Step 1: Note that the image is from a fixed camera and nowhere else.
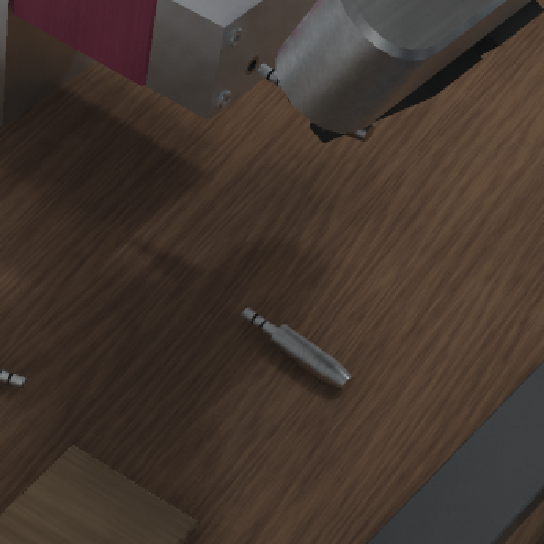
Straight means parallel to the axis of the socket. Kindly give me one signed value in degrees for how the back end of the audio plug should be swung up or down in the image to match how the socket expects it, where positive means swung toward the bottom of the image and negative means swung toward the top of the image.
-3°
